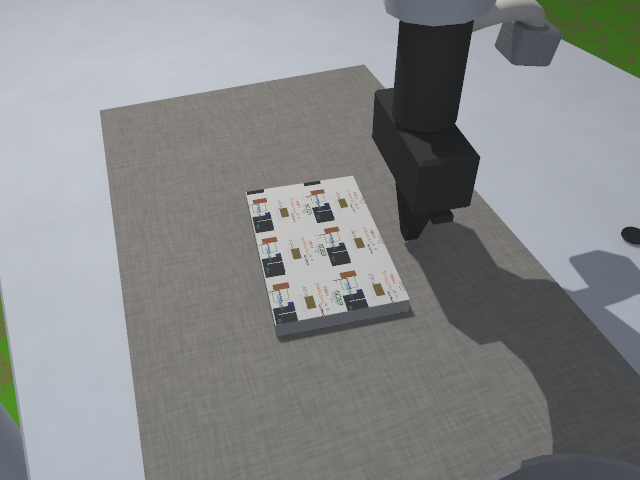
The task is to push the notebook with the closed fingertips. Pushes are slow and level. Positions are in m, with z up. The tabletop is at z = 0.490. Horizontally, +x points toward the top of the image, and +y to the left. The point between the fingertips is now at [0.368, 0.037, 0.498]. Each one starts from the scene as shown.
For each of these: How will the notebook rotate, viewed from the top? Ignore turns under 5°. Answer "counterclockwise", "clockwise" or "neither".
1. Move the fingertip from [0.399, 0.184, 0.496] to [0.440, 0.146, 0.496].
clockwise
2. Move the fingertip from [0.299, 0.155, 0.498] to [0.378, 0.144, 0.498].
clockwise
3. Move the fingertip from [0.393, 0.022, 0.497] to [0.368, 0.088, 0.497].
neither
